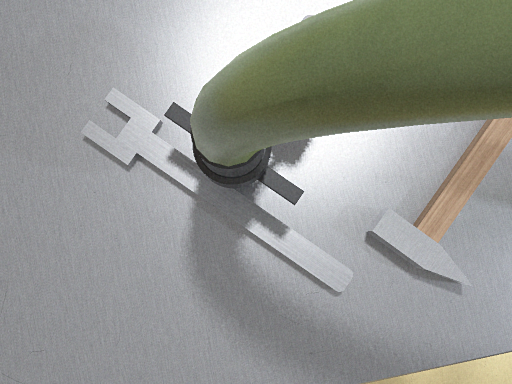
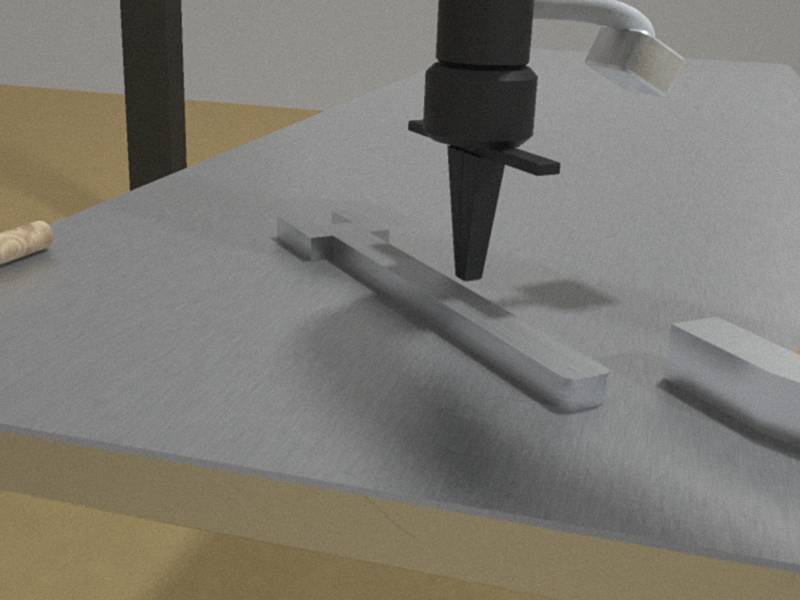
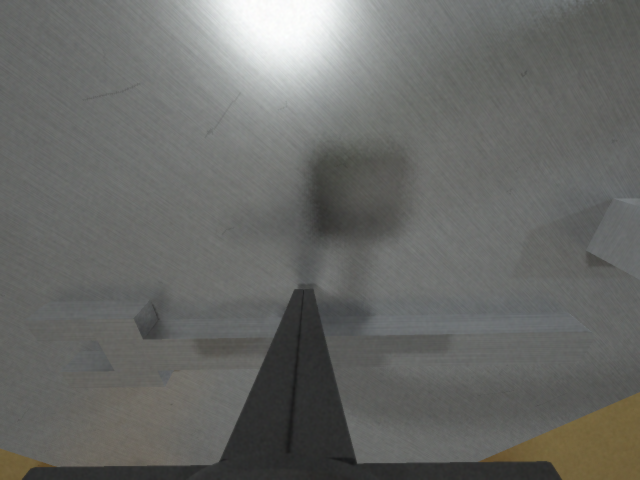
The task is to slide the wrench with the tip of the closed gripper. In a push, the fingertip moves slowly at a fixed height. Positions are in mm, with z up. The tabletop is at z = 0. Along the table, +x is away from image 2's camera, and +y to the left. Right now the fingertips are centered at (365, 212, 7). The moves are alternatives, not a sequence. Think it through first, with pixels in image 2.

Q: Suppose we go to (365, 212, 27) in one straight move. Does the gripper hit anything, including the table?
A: Path of the gripper's tip: (468, 278) to (470, 245)
Height above the table: 7 mm to 27 mm
Nothing is in the way.
Answer: No.

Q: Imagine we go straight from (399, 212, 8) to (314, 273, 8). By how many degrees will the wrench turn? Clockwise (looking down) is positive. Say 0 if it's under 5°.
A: Center of mass: (410, 281)
Path: (464, 259) to (353, 304)
Looking along the push, its line passes 2 mm left of the center of mass.
That leaves almost no lever to turn it.
Answer: 0

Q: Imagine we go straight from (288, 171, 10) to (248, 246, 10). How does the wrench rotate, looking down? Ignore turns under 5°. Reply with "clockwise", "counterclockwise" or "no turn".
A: Center of mass: (410, 281)
Path: (564, 326) to (408, 353)
Looking along the push, its line passes 96 mm left of the center of mass.
Pushing on the left turns it clockwise.
Answer: clockwise
